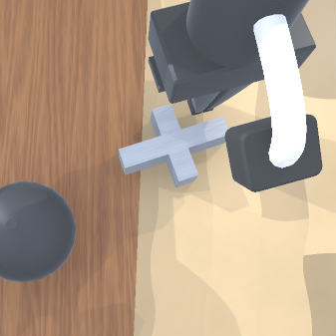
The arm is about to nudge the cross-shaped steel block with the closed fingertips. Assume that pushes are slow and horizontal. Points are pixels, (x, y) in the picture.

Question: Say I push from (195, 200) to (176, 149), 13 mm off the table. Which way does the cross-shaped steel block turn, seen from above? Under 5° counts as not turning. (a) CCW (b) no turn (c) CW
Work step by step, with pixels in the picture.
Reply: In the picture, it goes mostly up.
The center of mass is at (173, 146).
The push's line passes through the center of mass.
Pushing up, through the center of mass, slides it with almost no turn.
Answer: b
